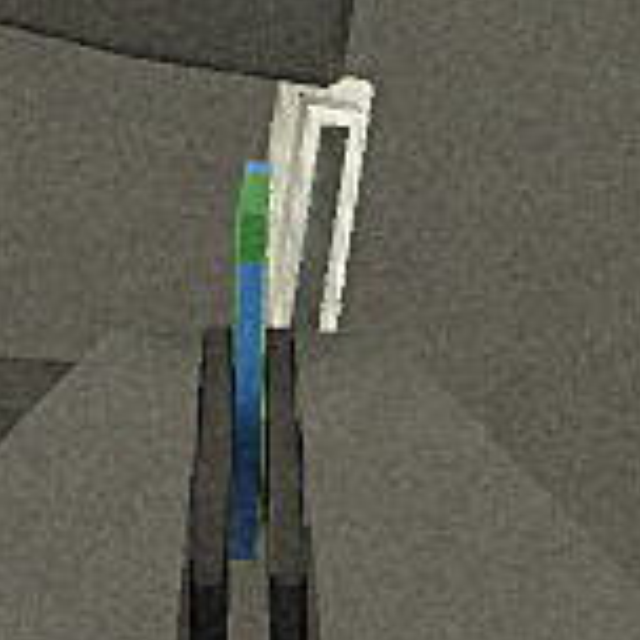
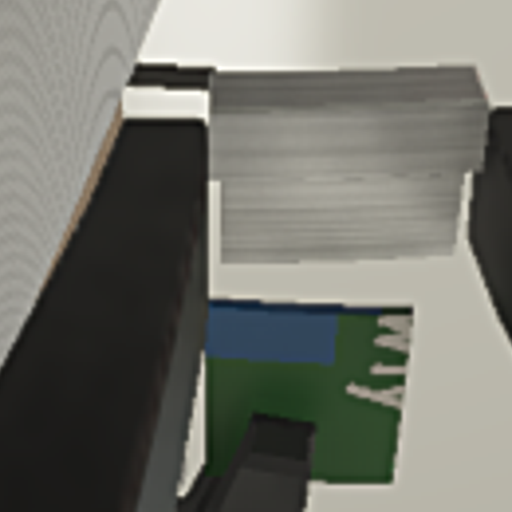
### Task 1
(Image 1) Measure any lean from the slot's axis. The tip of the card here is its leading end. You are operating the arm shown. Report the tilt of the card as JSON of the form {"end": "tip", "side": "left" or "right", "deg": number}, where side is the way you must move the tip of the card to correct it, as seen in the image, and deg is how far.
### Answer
{"end": "tip", "side": "left", "deg": 3}

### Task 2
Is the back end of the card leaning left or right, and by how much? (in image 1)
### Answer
Left, 3°

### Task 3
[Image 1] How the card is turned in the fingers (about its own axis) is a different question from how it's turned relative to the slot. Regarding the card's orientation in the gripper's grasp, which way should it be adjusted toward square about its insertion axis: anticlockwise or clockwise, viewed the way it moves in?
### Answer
Anticlockwise

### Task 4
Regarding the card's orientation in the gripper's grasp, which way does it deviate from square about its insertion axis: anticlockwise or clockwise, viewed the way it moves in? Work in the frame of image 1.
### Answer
Clockwise

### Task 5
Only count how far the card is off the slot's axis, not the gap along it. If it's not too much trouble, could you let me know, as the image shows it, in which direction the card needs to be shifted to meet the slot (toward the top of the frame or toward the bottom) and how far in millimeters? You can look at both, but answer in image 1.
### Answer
Toward the top of the frame, 2.6 mm

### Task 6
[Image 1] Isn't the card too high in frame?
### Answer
No

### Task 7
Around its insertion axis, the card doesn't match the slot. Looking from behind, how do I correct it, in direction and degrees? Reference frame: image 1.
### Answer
Clockwise by 7°

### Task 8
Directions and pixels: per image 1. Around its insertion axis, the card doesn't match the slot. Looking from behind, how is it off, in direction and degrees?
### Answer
Counter-clockwise by 7°

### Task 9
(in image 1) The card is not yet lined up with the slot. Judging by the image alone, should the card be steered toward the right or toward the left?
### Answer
Toward the right

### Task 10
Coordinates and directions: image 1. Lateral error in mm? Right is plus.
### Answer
-5.1 mm

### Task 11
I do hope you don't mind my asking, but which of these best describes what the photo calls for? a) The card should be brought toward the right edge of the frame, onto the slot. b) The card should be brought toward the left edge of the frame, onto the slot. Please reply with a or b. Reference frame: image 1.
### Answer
a
